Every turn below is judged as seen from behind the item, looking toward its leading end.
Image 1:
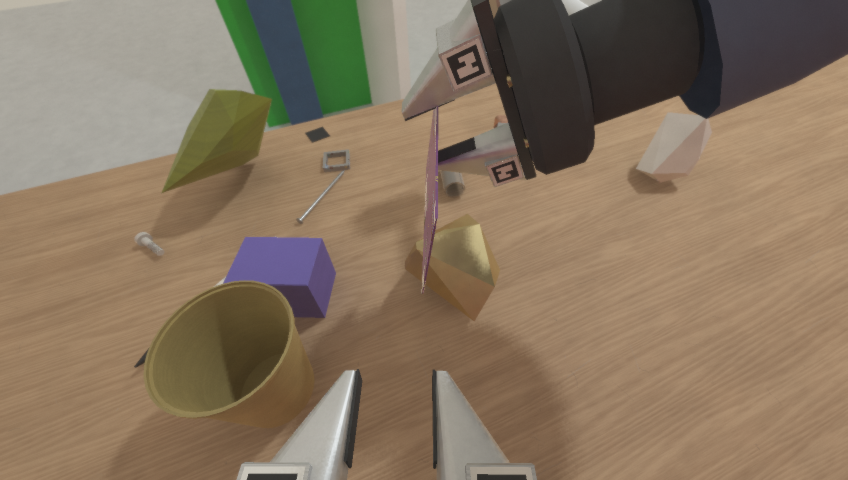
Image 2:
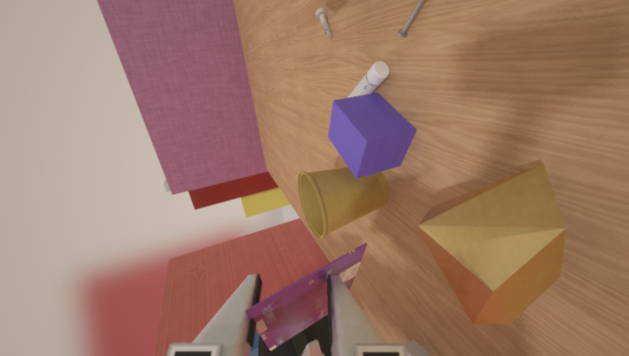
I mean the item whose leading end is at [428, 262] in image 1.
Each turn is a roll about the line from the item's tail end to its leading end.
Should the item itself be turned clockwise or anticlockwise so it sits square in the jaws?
Clockwise
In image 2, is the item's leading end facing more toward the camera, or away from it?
Away
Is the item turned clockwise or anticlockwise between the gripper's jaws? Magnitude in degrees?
Anticlockwise, 30°
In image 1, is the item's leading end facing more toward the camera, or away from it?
Toward
